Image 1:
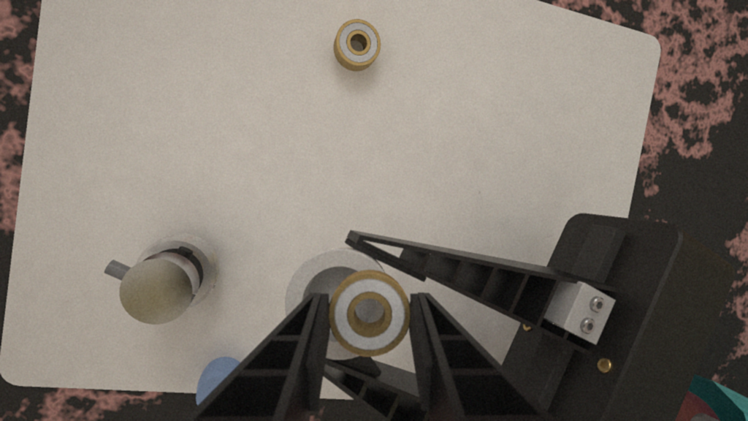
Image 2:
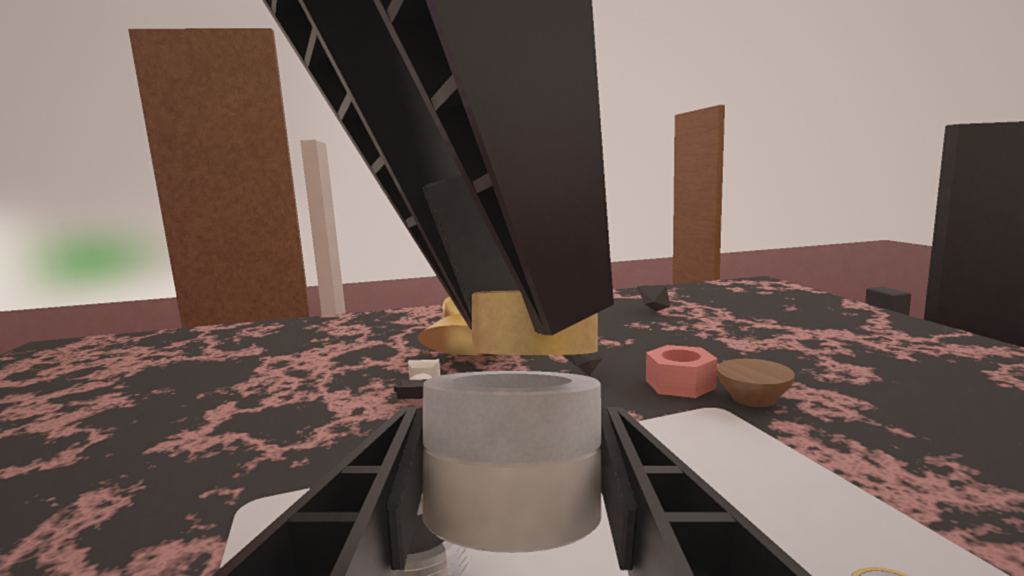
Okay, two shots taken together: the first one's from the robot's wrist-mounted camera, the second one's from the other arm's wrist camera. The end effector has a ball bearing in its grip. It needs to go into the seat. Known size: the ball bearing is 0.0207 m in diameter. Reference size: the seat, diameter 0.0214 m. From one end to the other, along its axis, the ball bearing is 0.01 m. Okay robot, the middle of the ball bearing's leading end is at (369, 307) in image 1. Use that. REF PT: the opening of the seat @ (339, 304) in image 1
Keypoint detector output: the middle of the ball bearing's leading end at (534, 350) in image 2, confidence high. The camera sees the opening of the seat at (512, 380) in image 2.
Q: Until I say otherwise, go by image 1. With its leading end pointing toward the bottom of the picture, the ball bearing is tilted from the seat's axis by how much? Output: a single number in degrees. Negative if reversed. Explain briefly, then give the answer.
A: Leading end at (369, 307)
10 mm back along its center line: (369, 314)
If it were straight, that would be at (369, 314)
The difference has a component of 0.0 px toward the top of the picture
At about 4.11 px/mm, that's 0.0 / 4.11 = 0.0 mm
Its rear end leans asin(0.0 / 10) = 0° that way
Final answer: 0
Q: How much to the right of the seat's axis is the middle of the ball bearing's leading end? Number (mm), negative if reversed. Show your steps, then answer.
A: Leading end at (369, 307), seat at (339, 304)
Gap along the axis ≈ 5.8 mm
Pushed straight in, it lands at (369, 304)
Its miss has a component of 30.3 px to the right
Scale that way ≈ 3.5 px/mm
Offset = 30.3 / 3.5 = 8.7 mm
Final answer: 8.7
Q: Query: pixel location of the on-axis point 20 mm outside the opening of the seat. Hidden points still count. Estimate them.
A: (333, 317)
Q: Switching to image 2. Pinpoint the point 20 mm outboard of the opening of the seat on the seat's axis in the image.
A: (512, 268)
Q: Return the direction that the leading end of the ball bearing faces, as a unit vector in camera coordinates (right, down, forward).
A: [0.00, 1.00, -0.05]
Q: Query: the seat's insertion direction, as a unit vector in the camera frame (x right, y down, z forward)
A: [0.00, 1.00, -0.05]
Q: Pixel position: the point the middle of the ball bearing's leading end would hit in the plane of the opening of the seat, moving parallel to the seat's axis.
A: (534, 385)
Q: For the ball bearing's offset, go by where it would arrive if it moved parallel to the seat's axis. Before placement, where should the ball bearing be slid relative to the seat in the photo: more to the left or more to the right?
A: It should be slid more to the left.
